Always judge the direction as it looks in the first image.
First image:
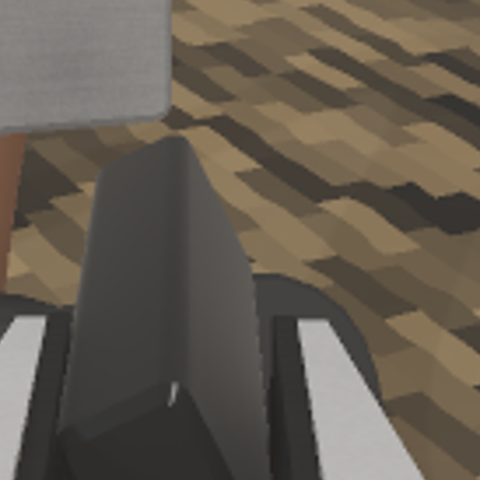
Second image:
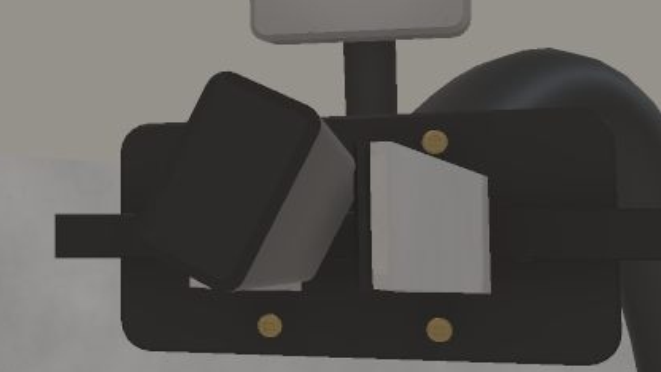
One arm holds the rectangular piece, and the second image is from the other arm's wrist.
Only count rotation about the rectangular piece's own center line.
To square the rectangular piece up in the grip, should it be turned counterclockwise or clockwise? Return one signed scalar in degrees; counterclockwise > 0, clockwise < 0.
-27
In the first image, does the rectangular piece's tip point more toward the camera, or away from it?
away
